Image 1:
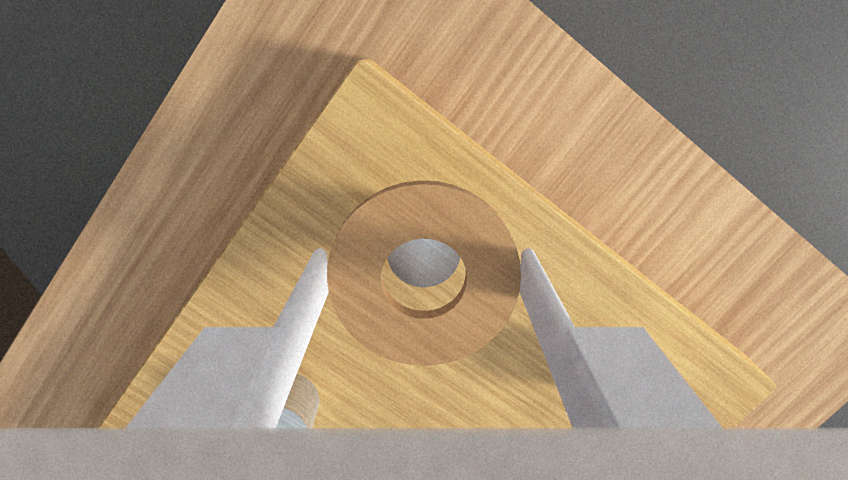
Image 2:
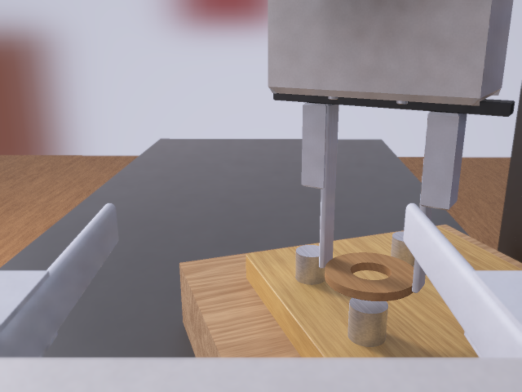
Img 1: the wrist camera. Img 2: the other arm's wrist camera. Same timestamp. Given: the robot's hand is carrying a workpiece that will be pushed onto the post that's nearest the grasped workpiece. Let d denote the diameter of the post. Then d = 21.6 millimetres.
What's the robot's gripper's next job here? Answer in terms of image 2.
It's lined up and straight, so slide it straight on.
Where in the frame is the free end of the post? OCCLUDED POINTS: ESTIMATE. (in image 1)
[423, 253]
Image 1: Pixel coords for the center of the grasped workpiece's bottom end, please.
[423, 272]
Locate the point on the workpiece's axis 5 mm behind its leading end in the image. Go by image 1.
[423, 279]
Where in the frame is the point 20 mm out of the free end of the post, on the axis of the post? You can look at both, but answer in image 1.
[423, 278]
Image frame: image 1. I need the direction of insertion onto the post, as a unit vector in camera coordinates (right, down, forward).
[0.00, -0.31, 0.95]
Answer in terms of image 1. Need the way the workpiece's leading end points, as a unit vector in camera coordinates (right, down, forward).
[0.00, -0.31, 0.95]
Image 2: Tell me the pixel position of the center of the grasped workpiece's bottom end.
[370, 279]
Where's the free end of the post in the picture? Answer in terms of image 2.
[368, 303]
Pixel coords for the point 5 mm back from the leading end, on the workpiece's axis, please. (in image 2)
[370, 271]
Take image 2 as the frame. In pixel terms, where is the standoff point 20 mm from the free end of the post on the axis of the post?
[370, 271]
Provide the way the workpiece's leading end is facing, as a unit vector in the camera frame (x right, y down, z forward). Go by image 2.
[0.01, 0.95, 0.30]
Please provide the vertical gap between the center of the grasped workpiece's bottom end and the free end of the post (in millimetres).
15
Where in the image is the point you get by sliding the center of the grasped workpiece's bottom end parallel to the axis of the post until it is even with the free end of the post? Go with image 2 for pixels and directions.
[368, 303]
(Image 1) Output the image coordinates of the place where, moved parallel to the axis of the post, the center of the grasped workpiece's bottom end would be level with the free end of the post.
[423, 253]
